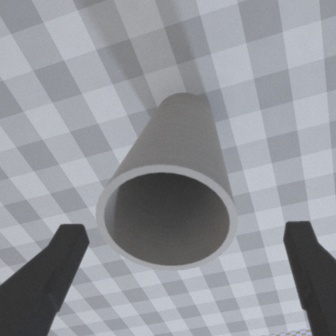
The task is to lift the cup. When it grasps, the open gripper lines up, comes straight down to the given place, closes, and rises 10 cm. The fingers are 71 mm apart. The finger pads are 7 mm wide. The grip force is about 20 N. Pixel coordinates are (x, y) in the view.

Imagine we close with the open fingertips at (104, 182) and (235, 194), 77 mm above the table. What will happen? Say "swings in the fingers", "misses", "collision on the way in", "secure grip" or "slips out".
secure grip
